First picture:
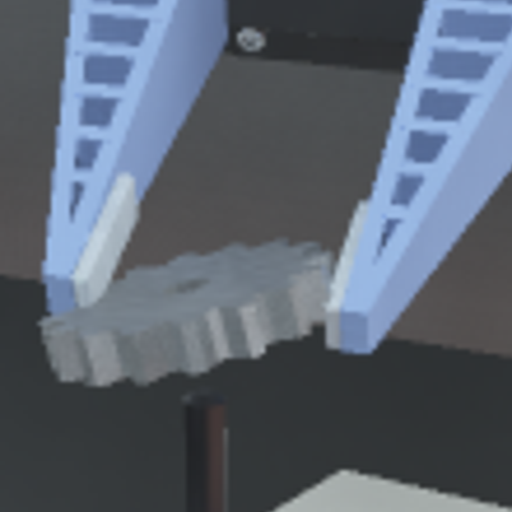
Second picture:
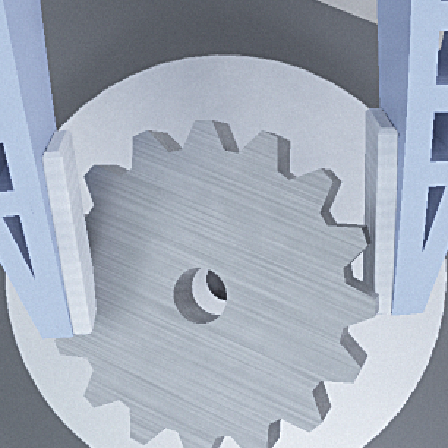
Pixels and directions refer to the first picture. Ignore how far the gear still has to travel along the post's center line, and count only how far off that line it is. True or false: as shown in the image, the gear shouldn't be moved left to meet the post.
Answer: True

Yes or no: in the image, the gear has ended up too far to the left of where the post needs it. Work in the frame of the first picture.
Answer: Yes

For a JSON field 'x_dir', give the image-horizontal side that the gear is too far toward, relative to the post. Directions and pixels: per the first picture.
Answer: left

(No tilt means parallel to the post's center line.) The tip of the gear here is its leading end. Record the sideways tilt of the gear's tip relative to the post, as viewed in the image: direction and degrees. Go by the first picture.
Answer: Right, 13°

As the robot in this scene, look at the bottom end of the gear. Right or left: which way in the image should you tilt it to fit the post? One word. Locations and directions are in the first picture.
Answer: left

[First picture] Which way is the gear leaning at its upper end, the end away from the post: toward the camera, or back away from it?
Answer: Back away from it

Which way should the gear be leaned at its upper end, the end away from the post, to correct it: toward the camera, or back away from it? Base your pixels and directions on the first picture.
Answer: Toward the camera

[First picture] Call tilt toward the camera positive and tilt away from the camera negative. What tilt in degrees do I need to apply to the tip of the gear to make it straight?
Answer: -4°
